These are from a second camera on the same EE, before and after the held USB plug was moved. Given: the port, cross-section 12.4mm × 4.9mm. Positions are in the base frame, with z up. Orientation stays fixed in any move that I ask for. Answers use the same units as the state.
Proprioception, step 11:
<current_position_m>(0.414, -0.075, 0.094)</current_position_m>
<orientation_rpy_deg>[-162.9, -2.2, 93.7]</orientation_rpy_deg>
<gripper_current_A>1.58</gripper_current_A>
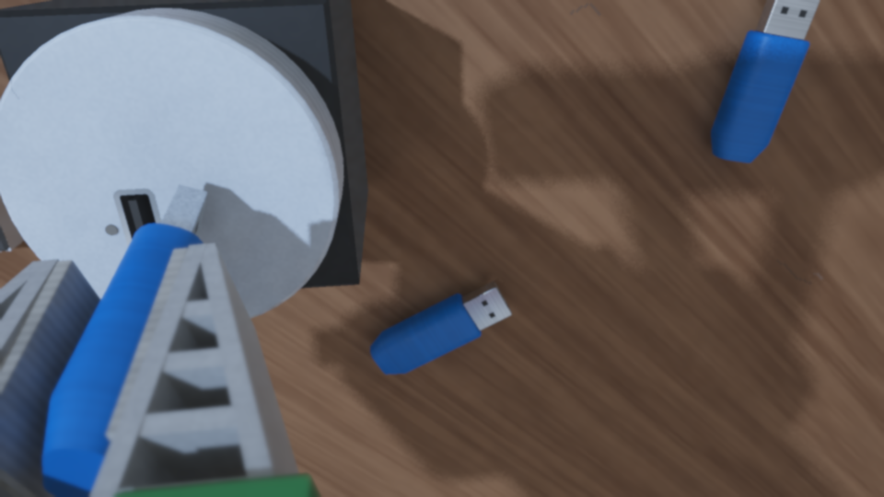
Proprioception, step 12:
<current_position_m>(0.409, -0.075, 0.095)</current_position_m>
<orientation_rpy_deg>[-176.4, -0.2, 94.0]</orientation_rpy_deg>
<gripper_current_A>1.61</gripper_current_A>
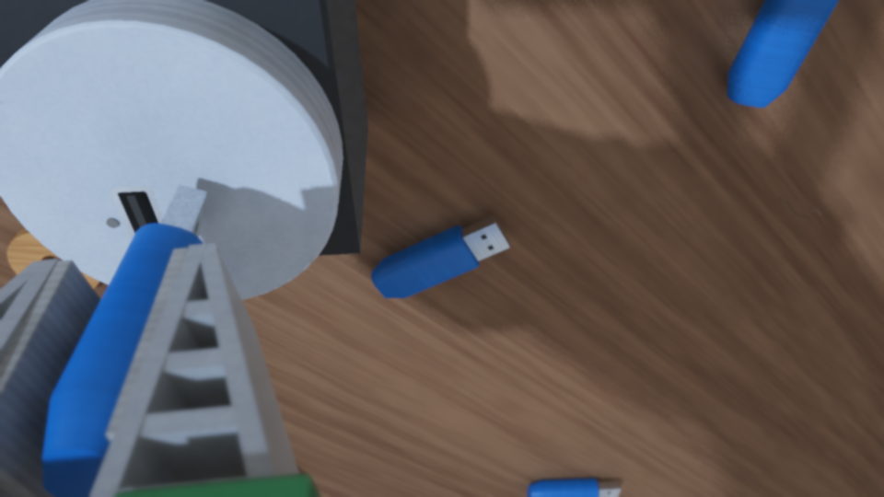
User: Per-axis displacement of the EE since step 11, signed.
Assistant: (-0.005, 0.000, 0.001)

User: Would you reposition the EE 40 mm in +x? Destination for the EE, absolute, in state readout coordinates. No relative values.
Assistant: (0.449, -0.075, 0.095)

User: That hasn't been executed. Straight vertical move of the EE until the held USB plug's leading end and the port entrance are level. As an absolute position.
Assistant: (0.409, -0.075, 0.092)
